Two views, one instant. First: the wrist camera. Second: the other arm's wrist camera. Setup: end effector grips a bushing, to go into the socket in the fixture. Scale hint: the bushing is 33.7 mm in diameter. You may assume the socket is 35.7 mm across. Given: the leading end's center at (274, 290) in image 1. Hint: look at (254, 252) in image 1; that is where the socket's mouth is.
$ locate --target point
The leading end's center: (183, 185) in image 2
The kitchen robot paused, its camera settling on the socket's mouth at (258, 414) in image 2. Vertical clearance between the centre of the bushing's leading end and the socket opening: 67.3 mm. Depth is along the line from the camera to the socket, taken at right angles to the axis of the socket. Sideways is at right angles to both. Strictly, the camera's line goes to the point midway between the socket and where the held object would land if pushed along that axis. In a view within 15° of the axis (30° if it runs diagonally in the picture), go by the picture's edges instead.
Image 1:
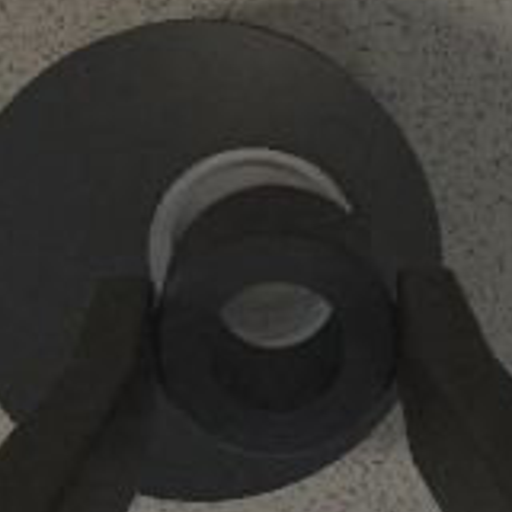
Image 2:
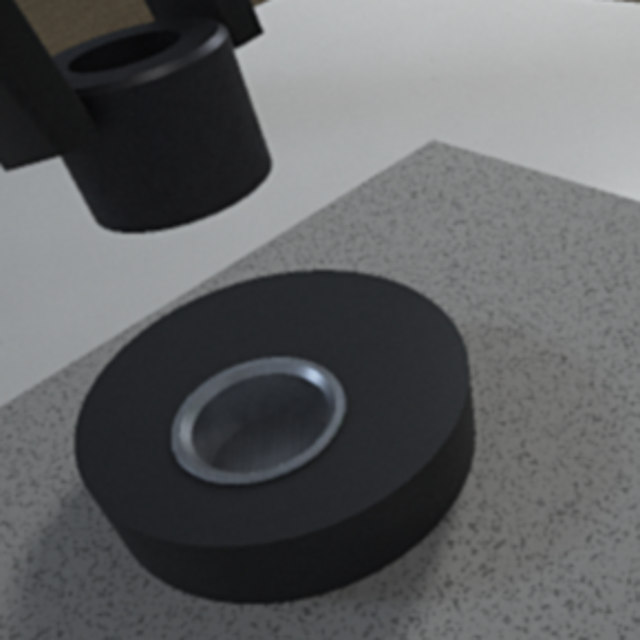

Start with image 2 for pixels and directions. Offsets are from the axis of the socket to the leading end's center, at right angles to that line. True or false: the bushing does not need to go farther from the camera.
False
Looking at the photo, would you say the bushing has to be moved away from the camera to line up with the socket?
Yes
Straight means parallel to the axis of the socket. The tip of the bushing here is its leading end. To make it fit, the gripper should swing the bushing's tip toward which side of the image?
Left
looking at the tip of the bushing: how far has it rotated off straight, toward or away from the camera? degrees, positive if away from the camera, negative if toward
-4°
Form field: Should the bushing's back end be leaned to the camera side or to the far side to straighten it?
The back end should be leaned 4° to the camera side.
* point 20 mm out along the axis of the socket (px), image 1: (253, 274)
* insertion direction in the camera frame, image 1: [0.00, -0.22, 0.98]
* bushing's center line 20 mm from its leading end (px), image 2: (135, 74)
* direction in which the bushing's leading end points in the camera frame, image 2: [0.17, 0.72, 0.67]
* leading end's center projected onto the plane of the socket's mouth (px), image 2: (276, 434)
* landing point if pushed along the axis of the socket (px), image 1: (272, 211)
